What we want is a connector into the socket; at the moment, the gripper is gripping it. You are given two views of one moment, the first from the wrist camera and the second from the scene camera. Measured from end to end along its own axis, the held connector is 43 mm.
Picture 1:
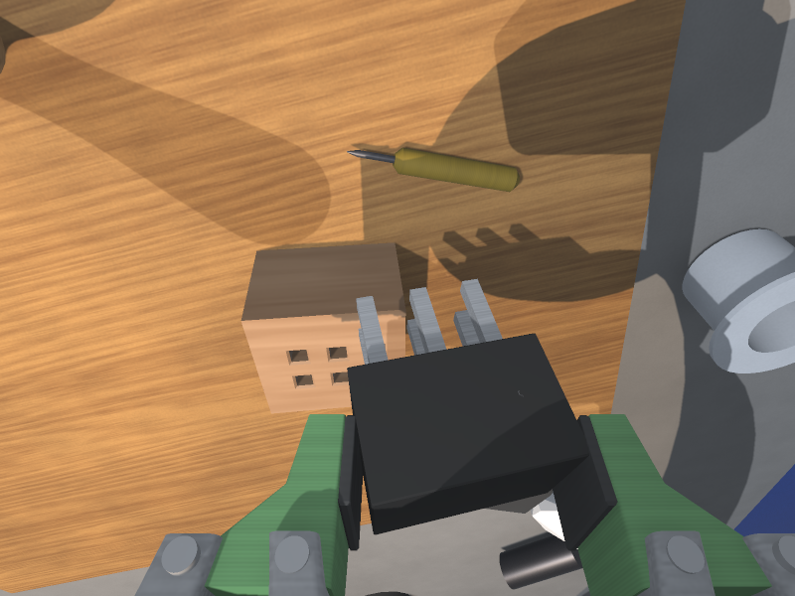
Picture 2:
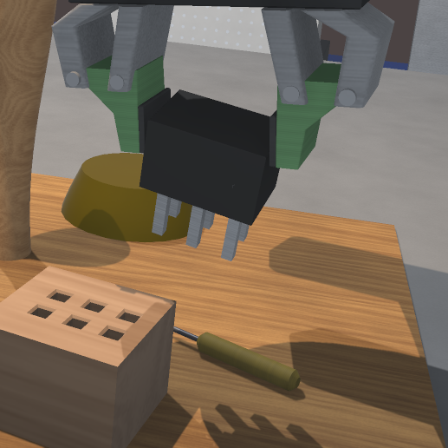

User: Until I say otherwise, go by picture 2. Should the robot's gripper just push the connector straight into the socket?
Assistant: No. Swing the connector's back end 2.6° left and 13.4° farther from the camera, pivoting on its tip. Shift the connector 34 mm left and 29 mm closer to the camera. Then slide it straight in.
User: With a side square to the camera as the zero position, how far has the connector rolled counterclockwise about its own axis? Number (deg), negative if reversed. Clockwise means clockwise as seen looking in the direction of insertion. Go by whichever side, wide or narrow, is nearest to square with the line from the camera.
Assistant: -15.0
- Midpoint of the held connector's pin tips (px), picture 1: (415, 308)
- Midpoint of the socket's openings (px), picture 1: (339, 367)
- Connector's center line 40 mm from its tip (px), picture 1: (469, 483)
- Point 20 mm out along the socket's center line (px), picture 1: (340, 421)
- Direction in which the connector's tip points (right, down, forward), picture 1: [-0.22, -0.79, 0.58]
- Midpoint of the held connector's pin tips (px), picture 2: (199, 234)
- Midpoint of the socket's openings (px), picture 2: (85, 313)
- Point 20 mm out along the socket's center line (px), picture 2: (89, 253)
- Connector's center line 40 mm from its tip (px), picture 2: (218, 128)
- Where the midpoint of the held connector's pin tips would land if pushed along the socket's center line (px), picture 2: (194, 281)
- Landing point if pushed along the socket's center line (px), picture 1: (407, 264)
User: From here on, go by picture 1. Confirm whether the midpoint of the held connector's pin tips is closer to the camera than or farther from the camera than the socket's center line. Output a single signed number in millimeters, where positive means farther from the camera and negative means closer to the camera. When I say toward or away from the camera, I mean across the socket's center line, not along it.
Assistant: -39
